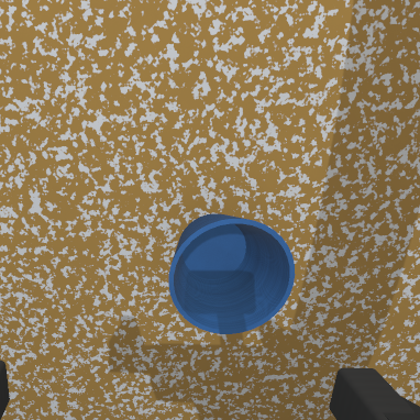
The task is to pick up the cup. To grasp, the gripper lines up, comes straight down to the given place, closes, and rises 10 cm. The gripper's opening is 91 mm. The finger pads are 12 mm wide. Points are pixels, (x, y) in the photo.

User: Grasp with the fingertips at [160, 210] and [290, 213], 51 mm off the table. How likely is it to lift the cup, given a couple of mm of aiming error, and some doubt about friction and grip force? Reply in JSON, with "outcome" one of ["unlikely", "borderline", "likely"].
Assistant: {"outcome": "unlikely"}
